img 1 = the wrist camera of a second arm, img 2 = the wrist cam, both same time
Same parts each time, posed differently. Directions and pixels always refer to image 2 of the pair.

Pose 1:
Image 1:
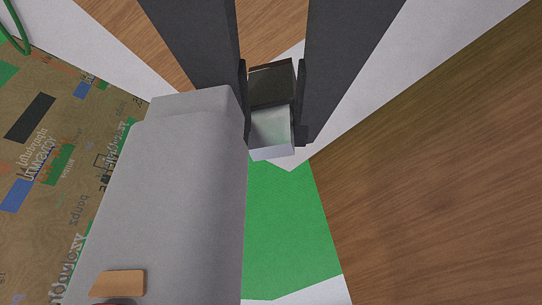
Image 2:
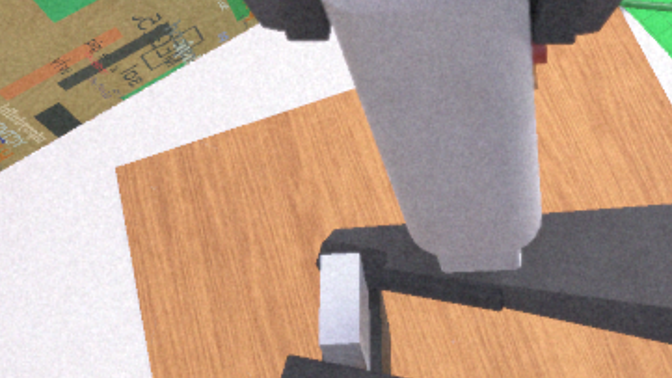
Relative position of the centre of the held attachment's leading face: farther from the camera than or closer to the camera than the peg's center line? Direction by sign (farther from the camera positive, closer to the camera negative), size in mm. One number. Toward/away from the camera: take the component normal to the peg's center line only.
15.0
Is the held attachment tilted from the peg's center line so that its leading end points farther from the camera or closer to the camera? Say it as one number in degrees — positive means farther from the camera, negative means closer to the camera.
-1
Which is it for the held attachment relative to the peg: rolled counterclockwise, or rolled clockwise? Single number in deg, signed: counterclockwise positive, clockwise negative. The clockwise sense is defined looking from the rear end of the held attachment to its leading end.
-4
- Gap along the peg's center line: 1.3 mm

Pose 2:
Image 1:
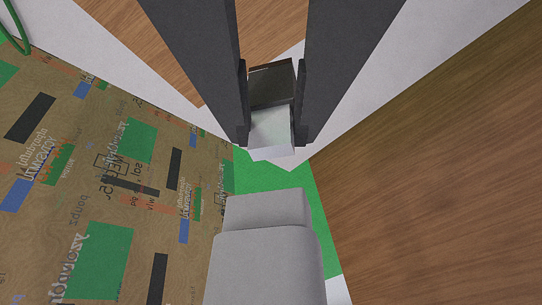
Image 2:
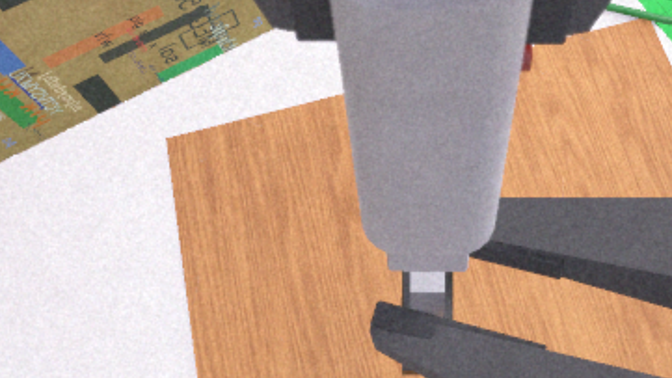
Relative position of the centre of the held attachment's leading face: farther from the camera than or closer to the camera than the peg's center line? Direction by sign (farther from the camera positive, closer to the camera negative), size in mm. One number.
0.0
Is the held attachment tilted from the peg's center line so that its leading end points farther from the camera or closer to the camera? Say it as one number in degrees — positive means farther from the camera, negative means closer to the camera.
0
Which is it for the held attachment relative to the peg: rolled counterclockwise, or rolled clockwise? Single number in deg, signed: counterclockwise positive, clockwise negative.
0
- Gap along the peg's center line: 23.8 mm

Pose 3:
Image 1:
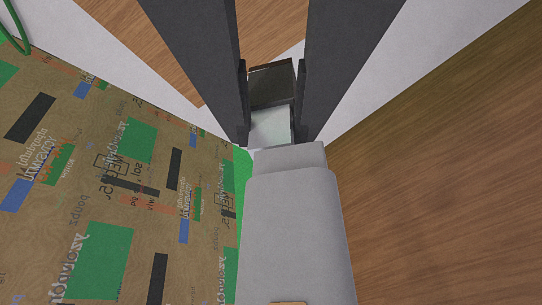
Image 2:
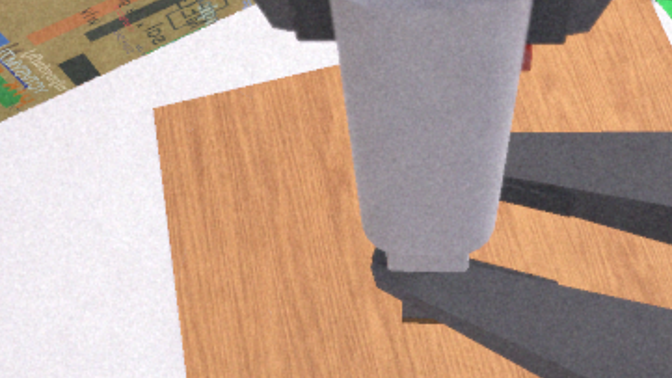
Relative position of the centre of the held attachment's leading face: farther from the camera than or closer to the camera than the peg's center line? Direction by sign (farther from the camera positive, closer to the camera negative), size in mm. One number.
-8.4
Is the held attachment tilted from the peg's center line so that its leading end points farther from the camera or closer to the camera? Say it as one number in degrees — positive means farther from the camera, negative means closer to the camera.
0
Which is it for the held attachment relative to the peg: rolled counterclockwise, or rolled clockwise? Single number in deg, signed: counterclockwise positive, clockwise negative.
0
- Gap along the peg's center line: 3.8 mm
